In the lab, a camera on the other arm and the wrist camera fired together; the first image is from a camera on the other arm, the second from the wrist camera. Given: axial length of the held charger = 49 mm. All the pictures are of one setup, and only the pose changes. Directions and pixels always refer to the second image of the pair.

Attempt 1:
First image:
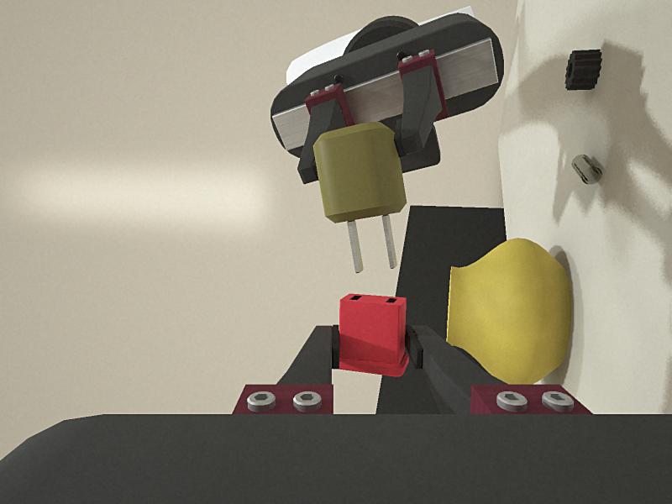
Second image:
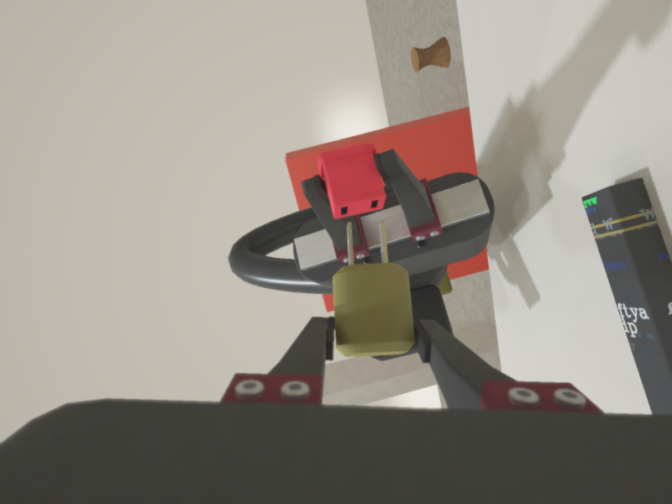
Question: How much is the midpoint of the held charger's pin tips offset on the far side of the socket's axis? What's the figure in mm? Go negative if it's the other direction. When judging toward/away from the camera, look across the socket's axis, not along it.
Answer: -5.6

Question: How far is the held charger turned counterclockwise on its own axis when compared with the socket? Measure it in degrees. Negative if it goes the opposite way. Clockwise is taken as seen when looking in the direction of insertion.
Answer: 0

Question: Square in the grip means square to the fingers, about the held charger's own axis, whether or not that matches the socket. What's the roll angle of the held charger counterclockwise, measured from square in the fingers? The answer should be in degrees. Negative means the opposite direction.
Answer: 0

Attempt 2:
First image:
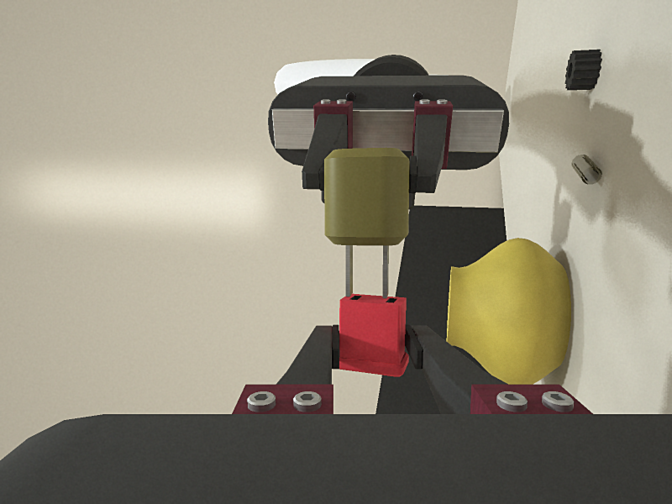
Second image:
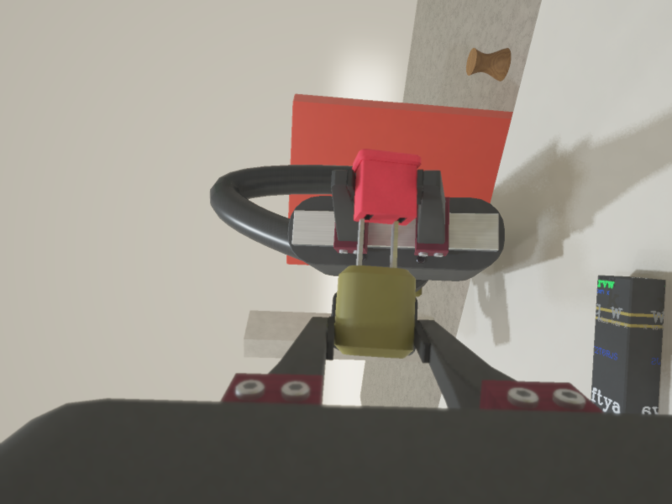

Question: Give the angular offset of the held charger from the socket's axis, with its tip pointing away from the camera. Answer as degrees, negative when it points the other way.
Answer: -1

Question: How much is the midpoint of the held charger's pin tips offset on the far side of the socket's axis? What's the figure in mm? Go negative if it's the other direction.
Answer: 0.2

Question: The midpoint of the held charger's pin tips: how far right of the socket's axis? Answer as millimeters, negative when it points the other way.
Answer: -2.2

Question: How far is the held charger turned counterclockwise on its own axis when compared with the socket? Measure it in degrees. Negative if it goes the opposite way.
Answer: 6

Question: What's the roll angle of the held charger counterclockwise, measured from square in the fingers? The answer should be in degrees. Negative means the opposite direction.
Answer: -3

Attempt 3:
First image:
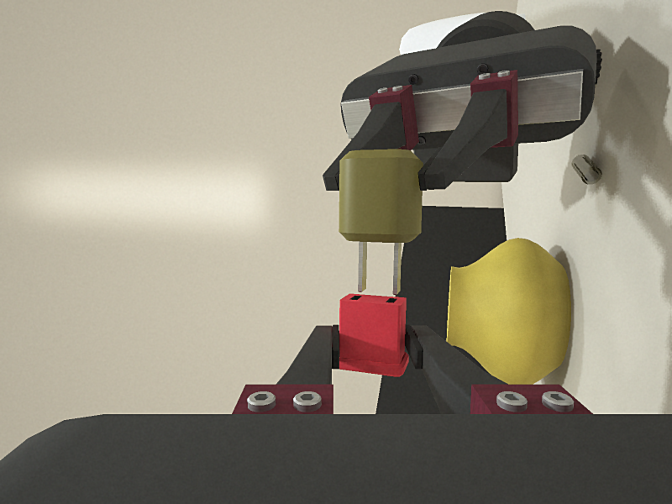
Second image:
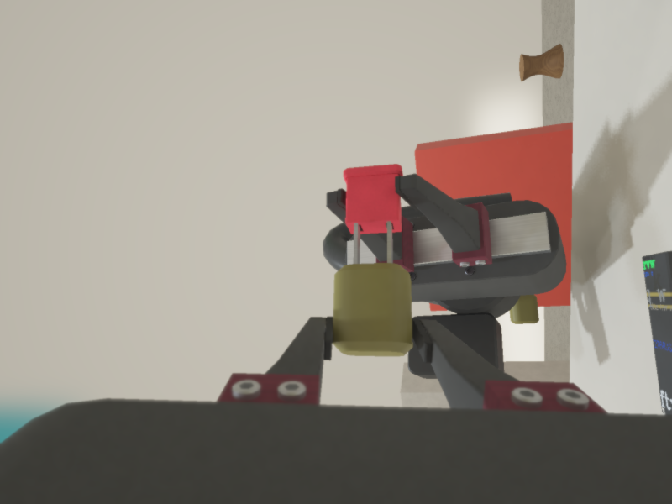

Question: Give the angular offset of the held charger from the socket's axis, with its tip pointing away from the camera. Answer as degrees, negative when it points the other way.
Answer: 0

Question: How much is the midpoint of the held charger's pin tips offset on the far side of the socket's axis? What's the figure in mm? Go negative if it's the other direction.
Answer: -6.5

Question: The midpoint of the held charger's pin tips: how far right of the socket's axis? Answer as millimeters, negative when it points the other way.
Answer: -0.3

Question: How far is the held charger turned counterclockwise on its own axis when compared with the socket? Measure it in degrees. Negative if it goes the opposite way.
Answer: -1

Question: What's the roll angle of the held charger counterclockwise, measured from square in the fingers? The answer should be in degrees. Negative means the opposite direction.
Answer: 12

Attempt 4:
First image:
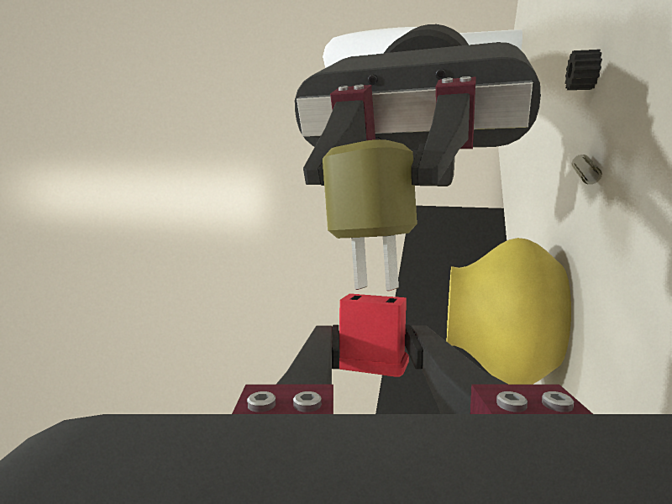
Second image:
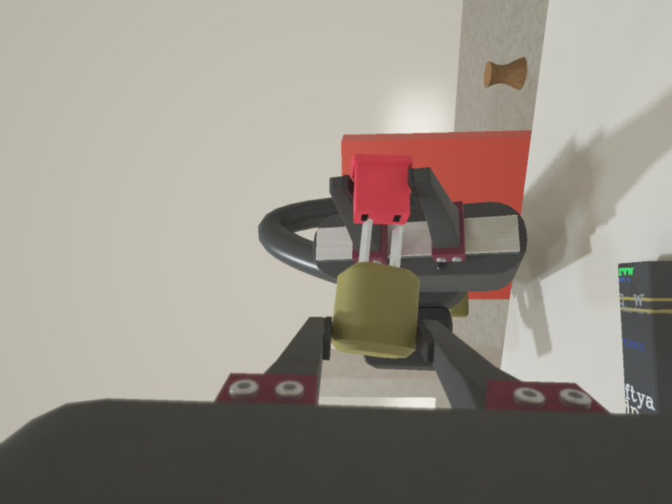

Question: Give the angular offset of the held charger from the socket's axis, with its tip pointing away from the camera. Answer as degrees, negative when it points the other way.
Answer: 1

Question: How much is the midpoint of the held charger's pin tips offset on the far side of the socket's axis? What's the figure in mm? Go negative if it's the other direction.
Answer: -1.8

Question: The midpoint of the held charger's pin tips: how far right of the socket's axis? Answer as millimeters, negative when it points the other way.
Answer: 0.8

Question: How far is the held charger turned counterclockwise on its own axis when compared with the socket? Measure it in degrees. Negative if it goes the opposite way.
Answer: -18

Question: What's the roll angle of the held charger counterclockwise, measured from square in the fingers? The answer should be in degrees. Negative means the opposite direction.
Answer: -18
